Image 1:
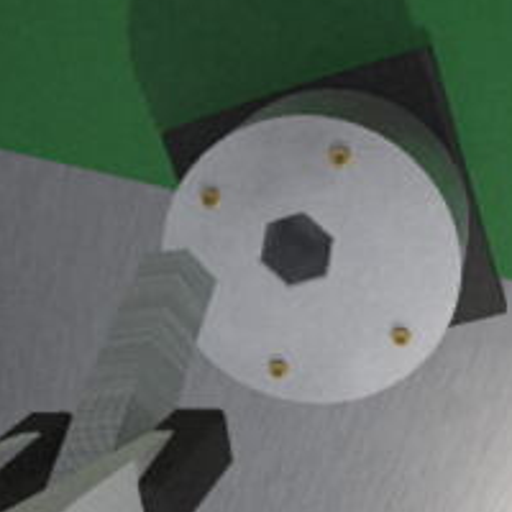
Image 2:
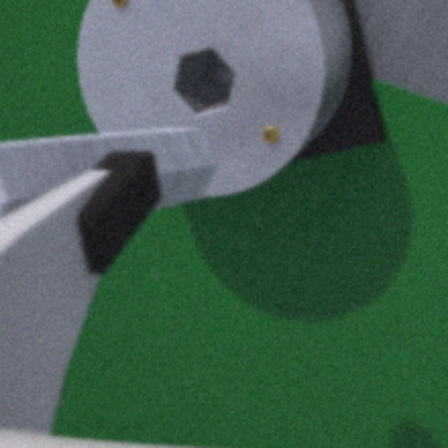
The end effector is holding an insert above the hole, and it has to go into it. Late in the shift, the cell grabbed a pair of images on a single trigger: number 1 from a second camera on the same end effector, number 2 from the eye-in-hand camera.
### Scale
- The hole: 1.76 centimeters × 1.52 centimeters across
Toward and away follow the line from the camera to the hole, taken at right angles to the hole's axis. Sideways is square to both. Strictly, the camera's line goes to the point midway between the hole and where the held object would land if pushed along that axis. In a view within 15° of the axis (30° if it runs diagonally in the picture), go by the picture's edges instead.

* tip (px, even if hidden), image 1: (174, 283)
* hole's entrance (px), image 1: (295, 250)
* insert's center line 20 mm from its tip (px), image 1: (149, 349)
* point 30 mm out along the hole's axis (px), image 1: (261, 304)
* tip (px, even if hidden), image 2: (185, 162)
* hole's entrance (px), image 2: (202, 82)
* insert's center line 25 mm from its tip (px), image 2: (121, 173)
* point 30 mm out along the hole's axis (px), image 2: (153, 104)
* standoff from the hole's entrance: 41.7 mm
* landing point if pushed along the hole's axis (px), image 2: (249, 120)
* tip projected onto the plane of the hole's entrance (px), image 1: (237, 211)
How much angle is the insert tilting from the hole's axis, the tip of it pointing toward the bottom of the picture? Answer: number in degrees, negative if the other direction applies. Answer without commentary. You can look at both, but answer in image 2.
+11
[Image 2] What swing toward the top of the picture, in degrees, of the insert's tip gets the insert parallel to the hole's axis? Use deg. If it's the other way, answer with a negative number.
+11
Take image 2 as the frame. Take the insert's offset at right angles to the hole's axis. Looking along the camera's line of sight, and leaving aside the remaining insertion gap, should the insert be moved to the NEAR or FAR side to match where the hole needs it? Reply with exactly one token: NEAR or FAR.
FAR
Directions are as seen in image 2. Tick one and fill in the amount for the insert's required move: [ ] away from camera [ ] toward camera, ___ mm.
Away from camera, 6.4 mm
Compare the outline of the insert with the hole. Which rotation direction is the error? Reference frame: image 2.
Clockwise
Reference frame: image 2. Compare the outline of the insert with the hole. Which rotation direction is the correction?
Counterclockwise
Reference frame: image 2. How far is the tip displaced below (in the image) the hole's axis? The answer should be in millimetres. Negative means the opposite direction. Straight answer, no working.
+14.1
